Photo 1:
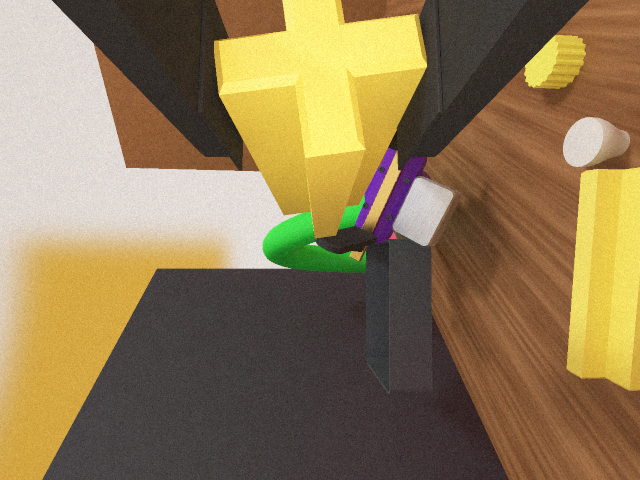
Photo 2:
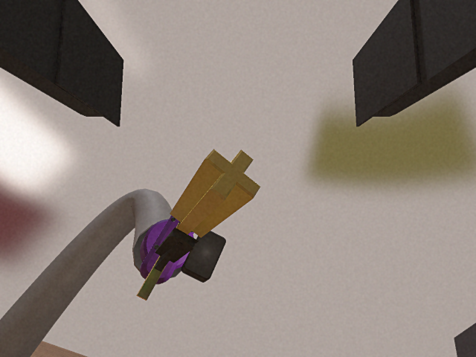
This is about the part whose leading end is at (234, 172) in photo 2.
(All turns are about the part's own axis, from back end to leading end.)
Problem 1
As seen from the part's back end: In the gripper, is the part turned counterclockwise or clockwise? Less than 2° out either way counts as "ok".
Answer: Counterclockwise

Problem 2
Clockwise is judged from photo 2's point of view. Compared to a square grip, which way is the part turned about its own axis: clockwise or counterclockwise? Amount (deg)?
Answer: Clockwise, 8°
